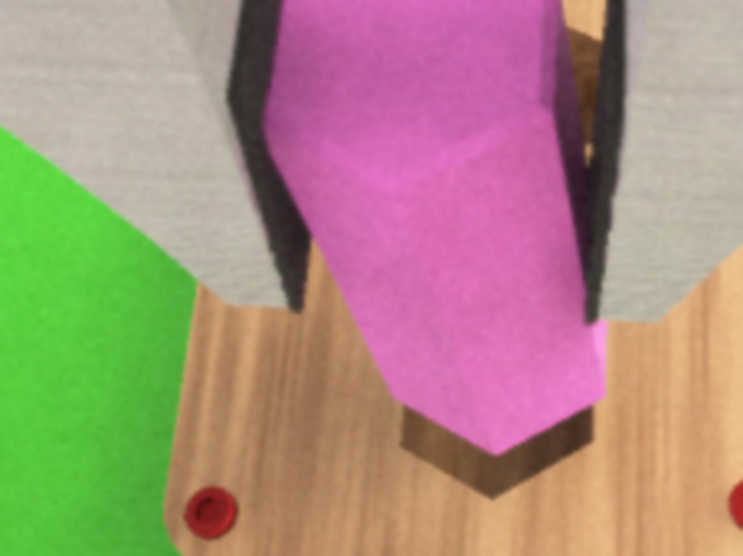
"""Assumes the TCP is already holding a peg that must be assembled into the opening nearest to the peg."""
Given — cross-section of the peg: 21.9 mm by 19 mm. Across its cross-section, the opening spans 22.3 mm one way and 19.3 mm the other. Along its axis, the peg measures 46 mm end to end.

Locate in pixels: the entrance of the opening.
[498, 390]
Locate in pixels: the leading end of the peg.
[503, 345]
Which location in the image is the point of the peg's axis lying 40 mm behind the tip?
[425, 96]
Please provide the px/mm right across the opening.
9.9
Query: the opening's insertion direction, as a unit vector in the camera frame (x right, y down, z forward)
[0.19, 0.43, 0.88]
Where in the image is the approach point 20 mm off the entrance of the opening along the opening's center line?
[447, 312]
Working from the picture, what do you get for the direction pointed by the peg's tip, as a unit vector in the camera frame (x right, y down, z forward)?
[0.11, 0.49, 0.87]
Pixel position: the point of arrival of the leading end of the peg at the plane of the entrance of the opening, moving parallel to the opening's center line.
[529, 388]
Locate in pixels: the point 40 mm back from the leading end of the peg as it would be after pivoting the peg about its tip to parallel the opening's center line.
[373, 129]
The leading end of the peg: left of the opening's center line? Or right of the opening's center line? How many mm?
Right, 3.1 mm
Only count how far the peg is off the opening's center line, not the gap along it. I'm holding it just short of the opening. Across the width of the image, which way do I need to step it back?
To the left.
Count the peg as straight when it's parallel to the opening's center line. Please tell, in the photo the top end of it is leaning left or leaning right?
right
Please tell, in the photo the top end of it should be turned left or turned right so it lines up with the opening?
left
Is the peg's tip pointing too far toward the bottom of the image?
Yes
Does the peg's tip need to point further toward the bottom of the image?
No
